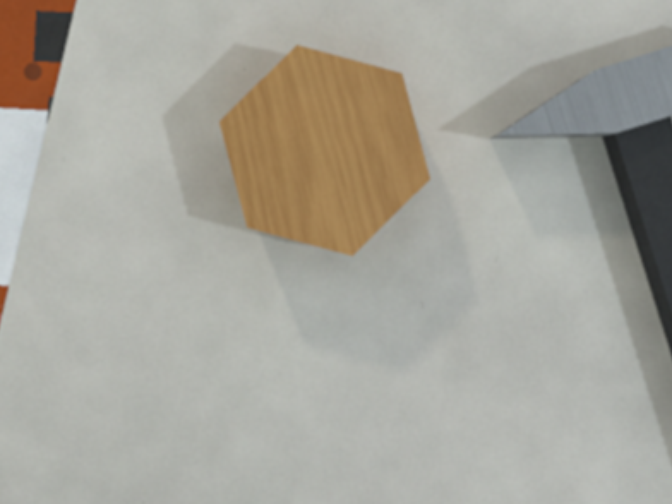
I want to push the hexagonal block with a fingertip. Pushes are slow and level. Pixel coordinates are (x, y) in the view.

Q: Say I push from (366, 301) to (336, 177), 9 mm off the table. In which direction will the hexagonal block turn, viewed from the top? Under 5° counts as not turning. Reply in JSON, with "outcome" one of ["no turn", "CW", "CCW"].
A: {"outcome": "no turn"}
